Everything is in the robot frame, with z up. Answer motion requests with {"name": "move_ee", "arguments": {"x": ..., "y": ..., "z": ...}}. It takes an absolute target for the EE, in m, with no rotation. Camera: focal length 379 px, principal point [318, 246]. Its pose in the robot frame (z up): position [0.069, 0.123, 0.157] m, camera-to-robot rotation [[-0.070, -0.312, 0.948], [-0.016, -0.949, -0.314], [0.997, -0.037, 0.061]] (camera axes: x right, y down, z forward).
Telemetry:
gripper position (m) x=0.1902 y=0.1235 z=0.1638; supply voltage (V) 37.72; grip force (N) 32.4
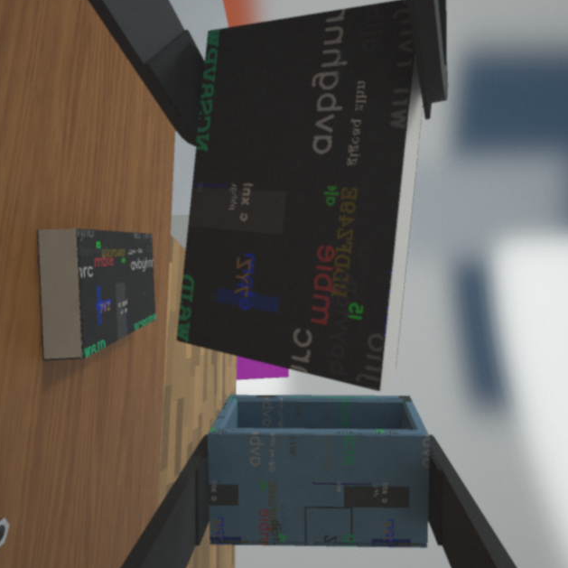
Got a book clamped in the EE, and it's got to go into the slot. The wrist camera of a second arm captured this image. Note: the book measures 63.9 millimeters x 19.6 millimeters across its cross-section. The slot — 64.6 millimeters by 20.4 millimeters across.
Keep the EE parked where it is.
{"name": "move_ee", "arguments": {"x": 0.1902, "y": 0.1235, "z": 0.1638}}
